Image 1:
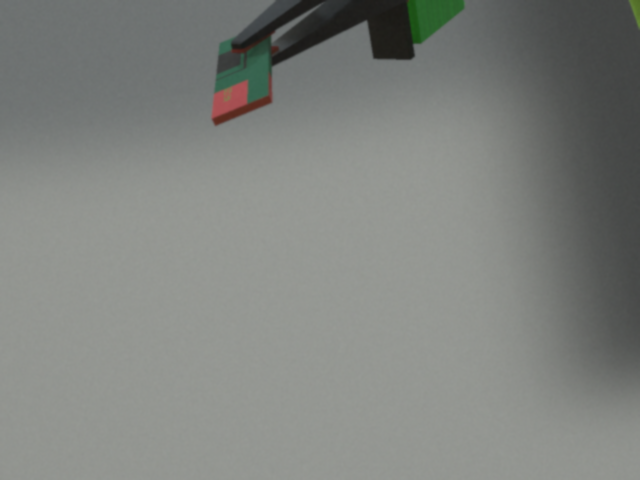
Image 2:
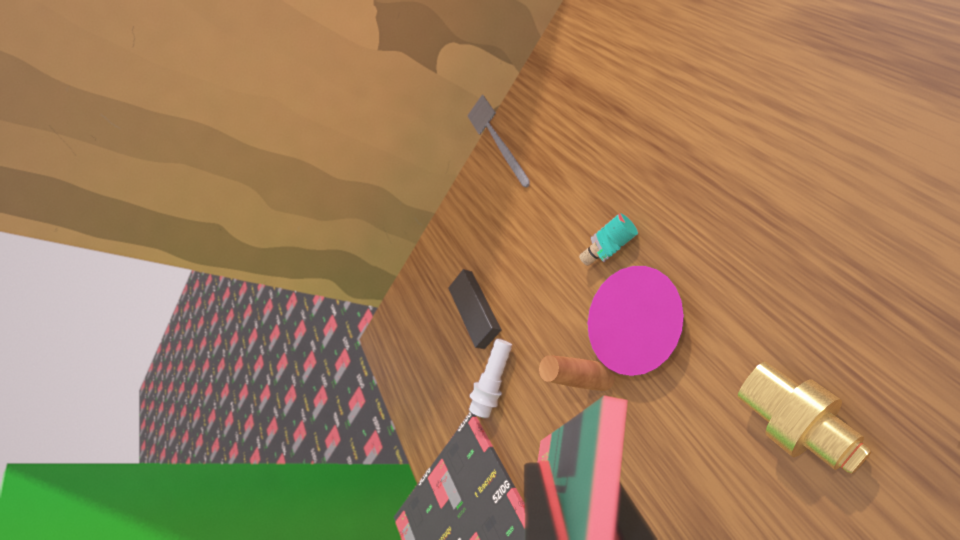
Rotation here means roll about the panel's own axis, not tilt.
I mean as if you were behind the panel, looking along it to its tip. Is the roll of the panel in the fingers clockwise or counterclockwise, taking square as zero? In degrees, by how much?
Clockwise, 13 degrees
